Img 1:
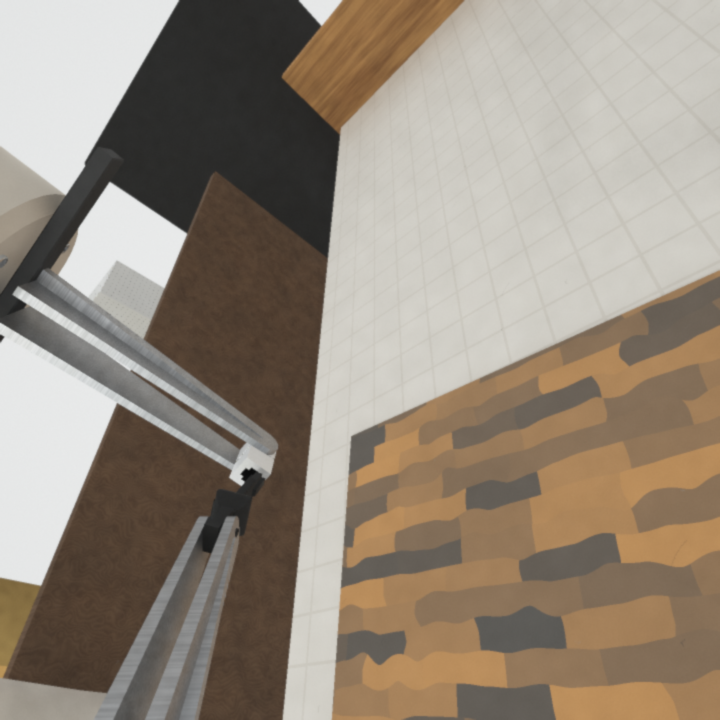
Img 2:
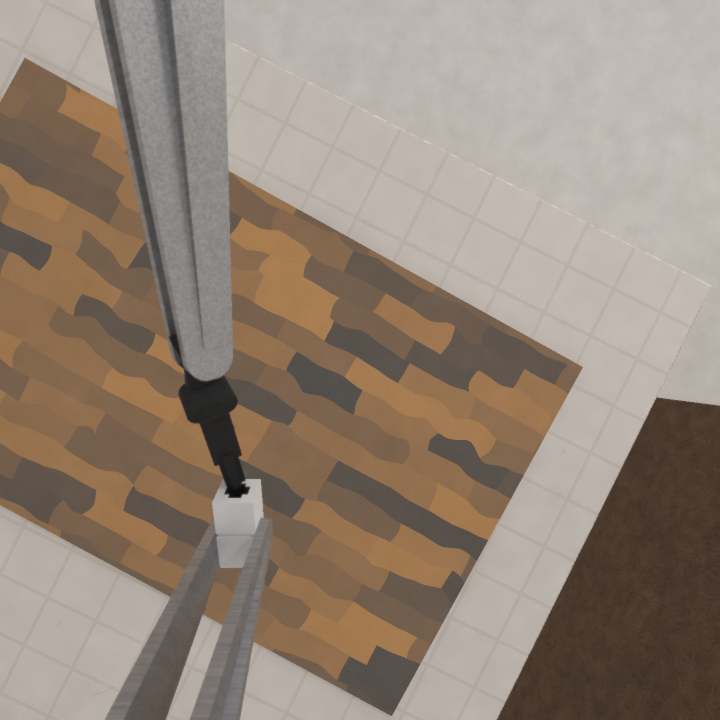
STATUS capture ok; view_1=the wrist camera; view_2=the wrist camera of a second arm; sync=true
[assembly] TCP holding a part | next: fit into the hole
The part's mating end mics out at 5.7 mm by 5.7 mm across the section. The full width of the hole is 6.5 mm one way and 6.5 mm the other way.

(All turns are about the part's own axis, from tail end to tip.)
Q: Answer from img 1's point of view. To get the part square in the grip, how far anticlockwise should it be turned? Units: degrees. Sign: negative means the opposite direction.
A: 12
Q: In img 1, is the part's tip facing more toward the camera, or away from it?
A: Away
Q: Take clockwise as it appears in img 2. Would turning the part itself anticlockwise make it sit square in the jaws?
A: Yes
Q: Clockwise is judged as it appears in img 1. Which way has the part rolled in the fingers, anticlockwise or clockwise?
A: Clockwise
